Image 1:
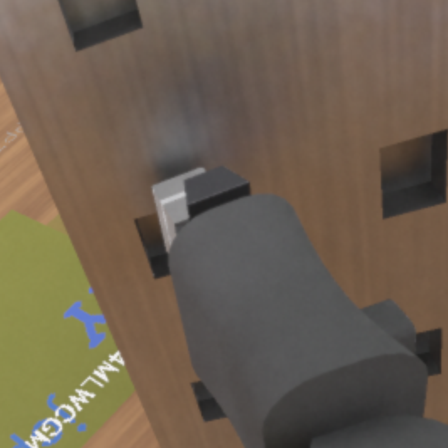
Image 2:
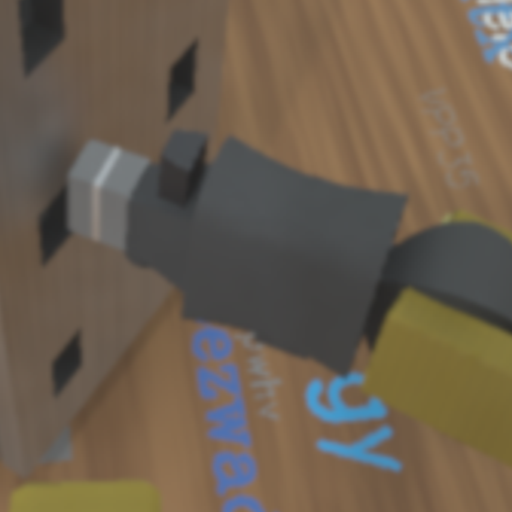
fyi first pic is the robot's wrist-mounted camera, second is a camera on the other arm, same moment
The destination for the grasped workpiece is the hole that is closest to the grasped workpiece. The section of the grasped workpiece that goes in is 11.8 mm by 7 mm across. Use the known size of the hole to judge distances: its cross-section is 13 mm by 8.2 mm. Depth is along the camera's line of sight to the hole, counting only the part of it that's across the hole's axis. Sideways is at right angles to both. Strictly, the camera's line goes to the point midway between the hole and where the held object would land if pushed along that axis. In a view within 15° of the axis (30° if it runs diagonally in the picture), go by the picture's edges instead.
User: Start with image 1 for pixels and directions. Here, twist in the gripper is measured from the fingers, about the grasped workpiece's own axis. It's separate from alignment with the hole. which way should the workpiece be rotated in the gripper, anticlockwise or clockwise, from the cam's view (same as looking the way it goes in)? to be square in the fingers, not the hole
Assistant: clockwise
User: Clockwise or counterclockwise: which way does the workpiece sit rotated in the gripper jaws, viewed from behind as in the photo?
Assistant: Counterclockwise
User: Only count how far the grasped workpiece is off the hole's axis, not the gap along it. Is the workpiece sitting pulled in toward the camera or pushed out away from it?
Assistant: Pulled in toward the camera, 8 mm.
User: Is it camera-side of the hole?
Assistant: Yes.
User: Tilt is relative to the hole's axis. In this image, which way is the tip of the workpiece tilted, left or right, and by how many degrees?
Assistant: Left, 11 degrees
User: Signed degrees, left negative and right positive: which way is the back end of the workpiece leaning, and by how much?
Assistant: +11°
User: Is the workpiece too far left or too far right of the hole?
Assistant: right
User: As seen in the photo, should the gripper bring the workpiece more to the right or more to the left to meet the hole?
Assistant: It should bring it more to the left.
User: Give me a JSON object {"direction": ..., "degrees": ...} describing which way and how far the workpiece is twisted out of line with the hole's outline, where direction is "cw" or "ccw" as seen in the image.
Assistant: {"direction": "cw", "degrees": 3}
